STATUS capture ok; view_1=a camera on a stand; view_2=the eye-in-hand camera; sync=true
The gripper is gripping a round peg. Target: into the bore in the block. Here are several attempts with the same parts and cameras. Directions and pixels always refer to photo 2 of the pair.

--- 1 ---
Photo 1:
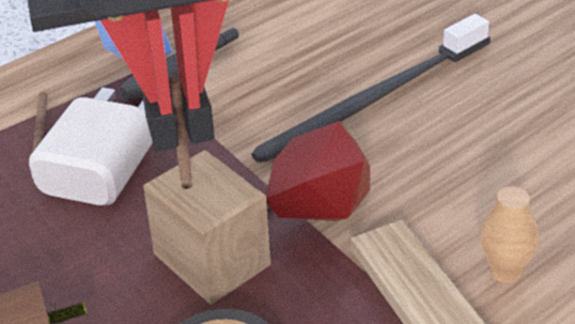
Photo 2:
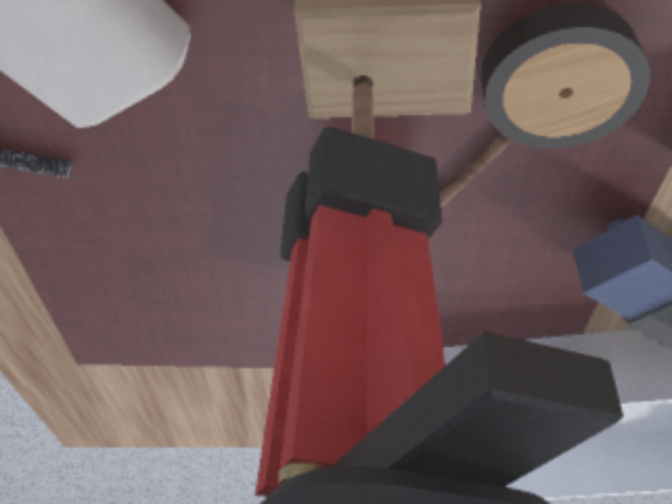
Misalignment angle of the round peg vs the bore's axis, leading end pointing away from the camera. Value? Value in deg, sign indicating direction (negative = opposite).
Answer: 0.0
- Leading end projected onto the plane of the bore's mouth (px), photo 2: (362, 83)

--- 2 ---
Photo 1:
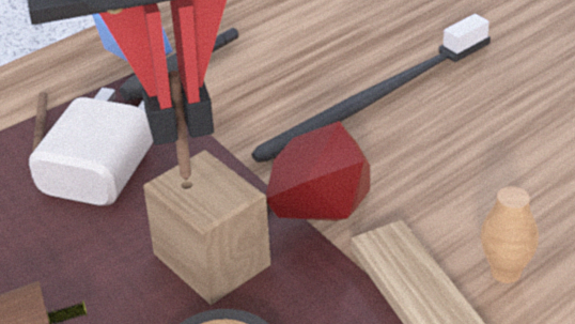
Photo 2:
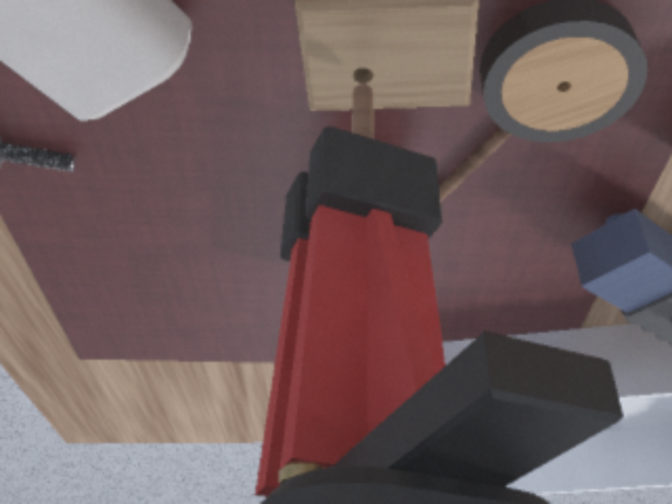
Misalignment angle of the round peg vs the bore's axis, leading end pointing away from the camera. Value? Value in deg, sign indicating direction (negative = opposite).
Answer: 0.0
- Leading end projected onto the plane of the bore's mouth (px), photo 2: (363, 75)
